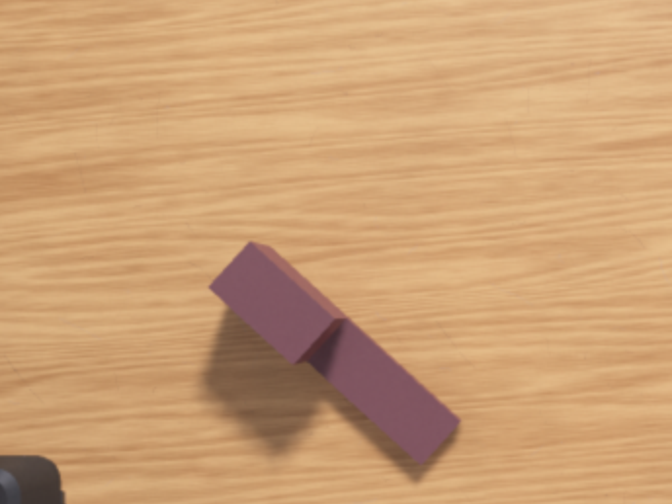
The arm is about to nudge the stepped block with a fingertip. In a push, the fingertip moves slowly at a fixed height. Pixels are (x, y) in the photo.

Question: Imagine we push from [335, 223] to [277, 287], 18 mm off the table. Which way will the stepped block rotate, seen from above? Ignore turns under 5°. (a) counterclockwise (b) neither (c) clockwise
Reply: a
